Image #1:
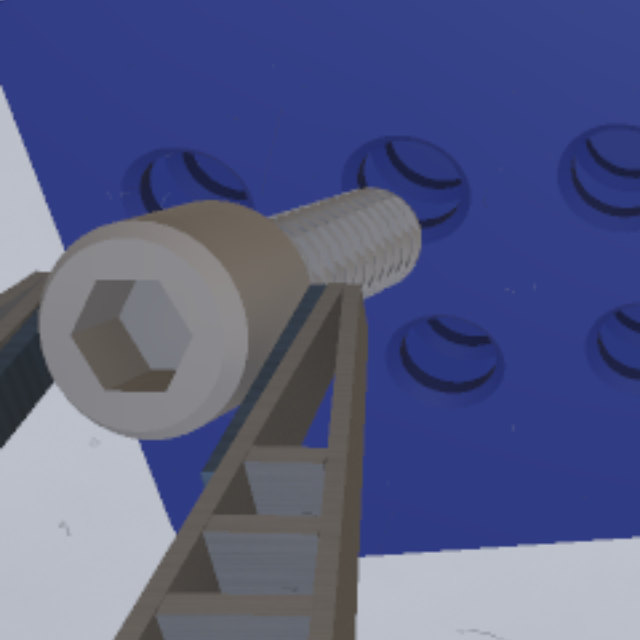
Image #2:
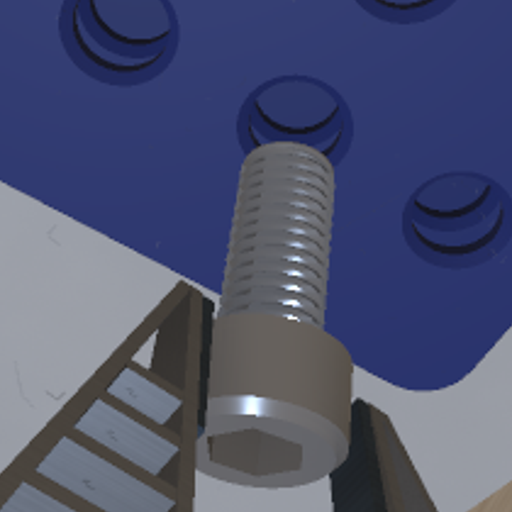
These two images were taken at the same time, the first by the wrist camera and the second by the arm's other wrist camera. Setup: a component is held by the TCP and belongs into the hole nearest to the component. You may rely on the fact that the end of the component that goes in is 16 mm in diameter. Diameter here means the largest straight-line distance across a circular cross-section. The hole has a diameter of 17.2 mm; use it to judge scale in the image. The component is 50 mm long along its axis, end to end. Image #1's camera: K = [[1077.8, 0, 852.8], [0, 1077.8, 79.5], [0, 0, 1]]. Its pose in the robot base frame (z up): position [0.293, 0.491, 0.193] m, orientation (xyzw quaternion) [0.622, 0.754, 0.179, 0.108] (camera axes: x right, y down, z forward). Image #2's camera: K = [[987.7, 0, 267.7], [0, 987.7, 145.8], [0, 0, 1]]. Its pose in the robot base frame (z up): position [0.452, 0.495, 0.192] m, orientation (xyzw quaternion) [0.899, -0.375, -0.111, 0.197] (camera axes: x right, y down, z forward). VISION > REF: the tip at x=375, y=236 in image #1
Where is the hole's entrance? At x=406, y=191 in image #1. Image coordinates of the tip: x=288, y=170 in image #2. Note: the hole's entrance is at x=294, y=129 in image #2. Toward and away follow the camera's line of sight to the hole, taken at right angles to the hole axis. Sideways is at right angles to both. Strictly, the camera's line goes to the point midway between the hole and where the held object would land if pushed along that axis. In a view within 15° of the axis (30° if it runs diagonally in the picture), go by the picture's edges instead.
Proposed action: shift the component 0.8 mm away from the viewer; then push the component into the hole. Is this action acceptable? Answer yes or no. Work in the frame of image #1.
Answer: No. Swing the component's tail end 19 degrees to the right and 11 degrees away from the viewer, pivoting on its tip. Then make that move, and push it straight in.
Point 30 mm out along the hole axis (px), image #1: x=339, y=296
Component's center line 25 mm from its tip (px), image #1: x=274, y=277
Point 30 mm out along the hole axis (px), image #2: x=289, y=212
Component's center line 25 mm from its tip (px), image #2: x=273, y=296
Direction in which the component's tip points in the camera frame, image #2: [0.10, -0.73, 0.67]
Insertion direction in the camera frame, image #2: [0.05, -0.44, 0.90]
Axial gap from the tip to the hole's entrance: 15.3 mm
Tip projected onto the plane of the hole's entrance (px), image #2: x=291, y=131
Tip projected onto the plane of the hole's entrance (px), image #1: x=407, y=187
